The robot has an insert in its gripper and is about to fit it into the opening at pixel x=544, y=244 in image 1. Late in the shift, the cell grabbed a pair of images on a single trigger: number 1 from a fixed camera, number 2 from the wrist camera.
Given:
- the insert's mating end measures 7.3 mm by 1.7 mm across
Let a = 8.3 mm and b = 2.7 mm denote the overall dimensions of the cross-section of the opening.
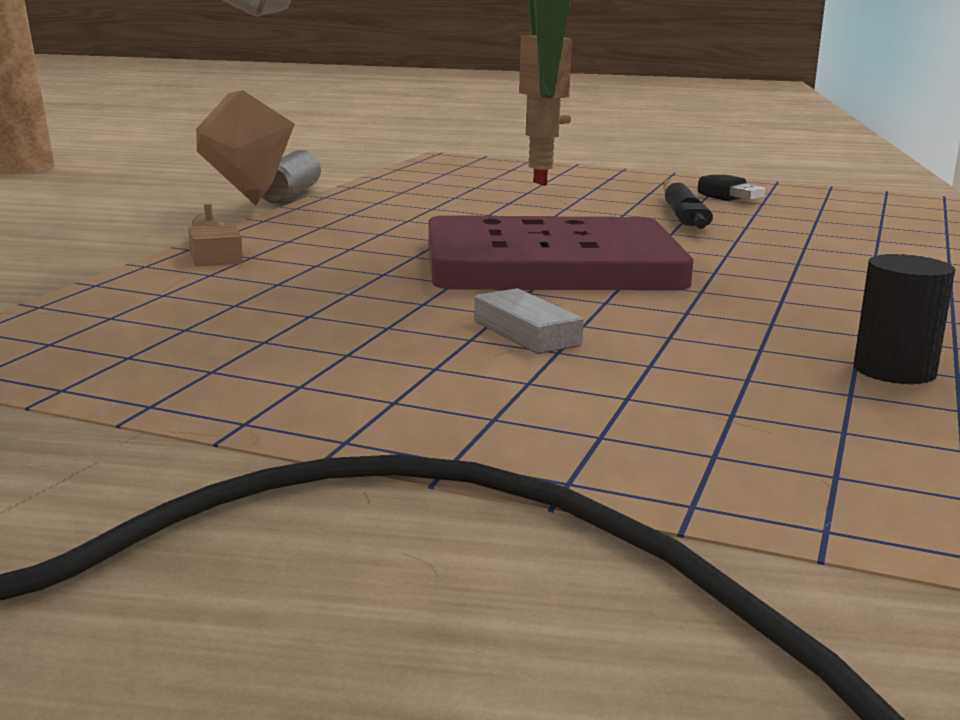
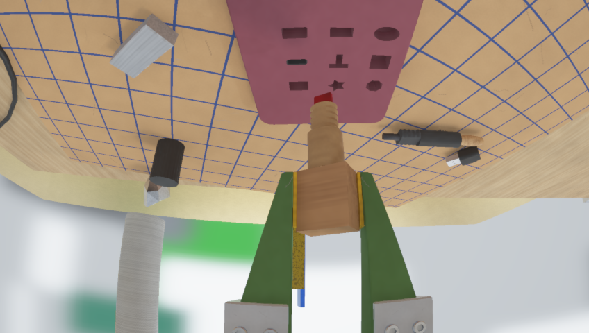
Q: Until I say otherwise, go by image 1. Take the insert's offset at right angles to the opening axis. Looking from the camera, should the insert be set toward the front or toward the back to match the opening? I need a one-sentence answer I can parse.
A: It should be set toward the front.
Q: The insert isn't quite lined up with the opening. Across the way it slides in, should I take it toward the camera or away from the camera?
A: toward
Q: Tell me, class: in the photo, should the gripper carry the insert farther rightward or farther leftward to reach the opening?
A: It should carry it farther rightward.
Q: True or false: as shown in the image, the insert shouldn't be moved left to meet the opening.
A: True
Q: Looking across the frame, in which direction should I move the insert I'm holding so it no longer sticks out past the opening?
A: To the right.
